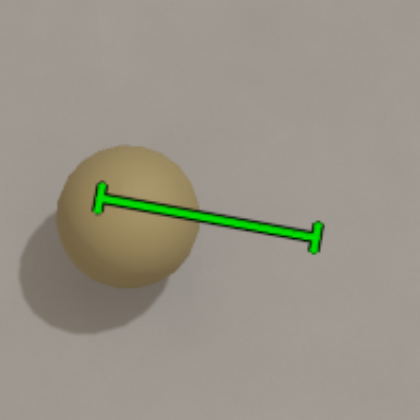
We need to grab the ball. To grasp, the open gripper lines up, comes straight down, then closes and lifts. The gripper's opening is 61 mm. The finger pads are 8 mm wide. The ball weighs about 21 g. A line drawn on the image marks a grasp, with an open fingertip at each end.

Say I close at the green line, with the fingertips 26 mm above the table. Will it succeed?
No
